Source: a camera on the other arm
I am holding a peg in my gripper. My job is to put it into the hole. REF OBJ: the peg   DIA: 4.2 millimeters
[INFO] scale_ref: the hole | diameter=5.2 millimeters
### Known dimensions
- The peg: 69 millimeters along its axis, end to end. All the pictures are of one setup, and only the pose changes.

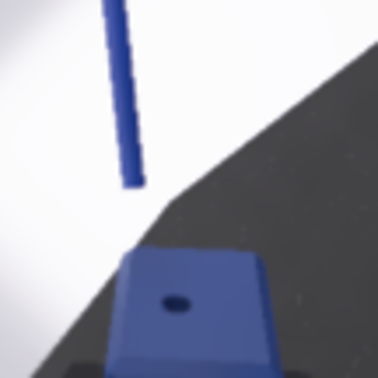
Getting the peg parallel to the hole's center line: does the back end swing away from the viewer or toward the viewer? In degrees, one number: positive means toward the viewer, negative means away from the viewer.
+15
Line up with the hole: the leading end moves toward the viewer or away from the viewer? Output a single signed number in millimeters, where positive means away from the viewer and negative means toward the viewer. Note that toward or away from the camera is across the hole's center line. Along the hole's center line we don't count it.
+2.8
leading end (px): (134, 188)

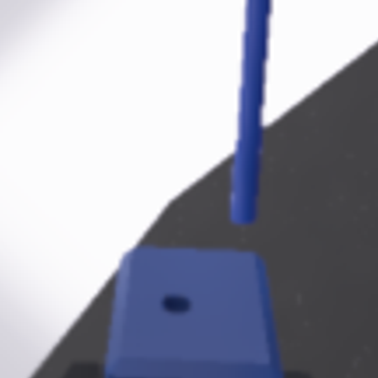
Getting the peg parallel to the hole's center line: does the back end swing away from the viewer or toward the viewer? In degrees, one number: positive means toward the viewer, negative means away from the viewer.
-1
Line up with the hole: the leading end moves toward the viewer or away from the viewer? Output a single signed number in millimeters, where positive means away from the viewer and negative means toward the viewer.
+1.5
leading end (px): (243, 217)
